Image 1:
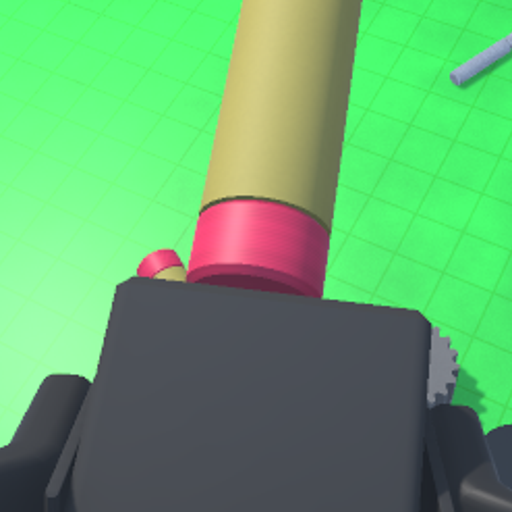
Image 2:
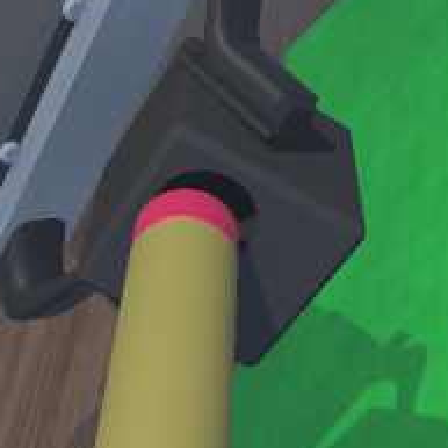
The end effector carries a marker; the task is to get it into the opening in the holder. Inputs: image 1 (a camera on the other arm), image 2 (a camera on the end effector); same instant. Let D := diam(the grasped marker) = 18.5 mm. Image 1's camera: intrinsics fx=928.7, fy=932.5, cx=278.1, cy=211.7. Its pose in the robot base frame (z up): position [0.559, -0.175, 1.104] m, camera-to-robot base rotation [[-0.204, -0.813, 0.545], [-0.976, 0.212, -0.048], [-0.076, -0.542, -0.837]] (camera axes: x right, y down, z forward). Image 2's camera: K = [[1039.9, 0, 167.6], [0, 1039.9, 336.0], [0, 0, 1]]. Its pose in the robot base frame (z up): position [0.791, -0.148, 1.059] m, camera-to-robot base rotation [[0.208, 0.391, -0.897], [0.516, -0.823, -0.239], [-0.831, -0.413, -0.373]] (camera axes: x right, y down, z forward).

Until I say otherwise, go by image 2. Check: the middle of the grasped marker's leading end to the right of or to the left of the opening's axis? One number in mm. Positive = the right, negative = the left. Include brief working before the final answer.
Leading end at [186, 232], opening at [203, 219]
Gap along the axis ≈ 2.6 mm
Pushed straight in, it lands at [187, 224]
Its miss has a component of 14.9 px to the left
Scale that way ≈ 5.56 px/mm
Offset = 14.9 / 5.56 = 2.7 mm
=> -2.7
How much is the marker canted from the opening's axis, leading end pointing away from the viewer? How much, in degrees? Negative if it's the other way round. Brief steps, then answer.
Leading end at [186, 232]
50 mm back along its center line: [166, 421]
If it were straight, that would be at [166, 419]
The difference has a component of 1.6 px away from the viewer
At about 5.3 px/mm, that's 1.6 / 5.3 = 0.3 mm
Its tail end leans asin(0.3 / 50) = 0° that way
=> 0
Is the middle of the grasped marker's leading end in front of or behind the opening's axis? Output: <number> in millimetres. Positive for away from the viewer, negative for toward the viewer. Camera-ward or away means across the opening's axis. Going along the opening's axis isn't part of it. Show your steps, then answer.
Image 2: leading end at [186, 232], opening at [203, 219]
Image 1: leading end at [252, 299], opening at [232, 319]
Let g be the gap along the axis, d the offset away from image 2's camera, and s the offset to the right in image 2
s ≈ -2.7 mm
In image 2 it looks 2.5 mm out along the axis: 0.51 g + 0.86 d + 0.01 s = 2.5
In image 1 it looks 3.2 mm out along the axis: 0.95 g - 0.11 d - 0.31 s = 3.2
Solving: g = 2.6 mm, d = 1.4 mm
=> 1.4
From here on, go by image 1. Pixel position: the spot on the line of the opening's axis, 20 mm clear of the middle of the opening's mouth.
[254, 188]
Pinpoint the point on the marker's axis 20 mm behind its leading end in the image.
[274, 168]
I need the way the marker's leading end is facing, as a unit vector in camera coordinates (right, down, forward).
[-0.15, 0.89, -0.44]
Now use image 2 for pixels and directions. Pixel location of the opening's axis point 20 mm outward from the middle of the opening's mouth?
[197, 282]
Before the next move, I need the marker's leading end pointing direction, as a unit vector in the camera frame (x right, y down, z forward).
[0.07, -0.61, 0.79]
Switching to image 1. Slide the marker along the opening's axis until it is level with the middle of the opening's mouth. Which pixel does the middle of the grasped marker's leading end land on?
[249, 317]
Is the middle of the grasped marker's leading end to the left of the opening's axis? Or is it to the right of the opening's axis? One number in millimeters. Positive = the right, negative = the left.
2.2
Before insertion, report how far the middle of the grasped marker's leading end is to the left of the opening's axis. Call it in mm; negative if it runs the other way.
-2.2
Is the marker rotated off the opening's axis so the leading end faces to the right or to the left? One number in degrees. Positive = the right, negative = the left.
0
